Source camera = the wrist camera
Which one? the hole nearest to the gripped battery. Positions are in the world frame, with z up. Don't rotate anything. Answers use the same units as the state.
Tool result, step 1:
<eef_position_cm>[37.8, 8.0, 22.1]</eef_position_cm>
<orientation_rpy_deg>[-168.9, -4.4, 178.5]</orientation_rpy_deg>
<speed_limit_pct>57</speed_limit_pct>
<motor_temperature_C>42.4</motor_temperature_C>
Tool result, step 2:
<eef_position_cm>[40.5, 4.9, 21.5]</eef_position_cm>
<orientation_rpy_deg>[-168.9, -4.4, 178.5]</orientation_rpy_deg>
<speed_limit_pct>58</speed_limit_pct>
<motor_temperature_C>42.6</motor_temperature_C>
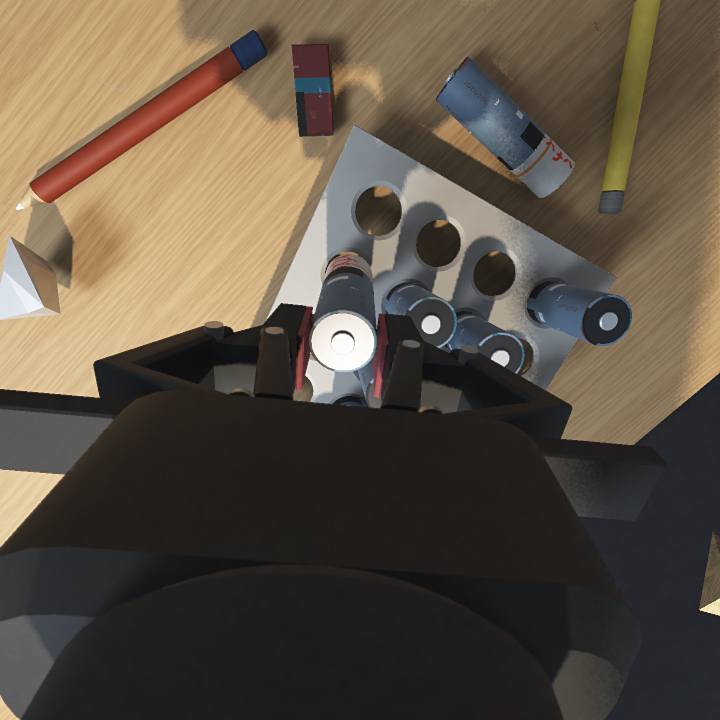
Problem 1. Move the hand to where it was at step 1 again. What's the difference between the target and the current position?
[-2.7, 3.1, 0.6]
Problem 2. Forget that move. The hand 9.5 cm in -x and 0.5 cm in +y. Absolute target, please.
[31.0, 5.4, 21.5]
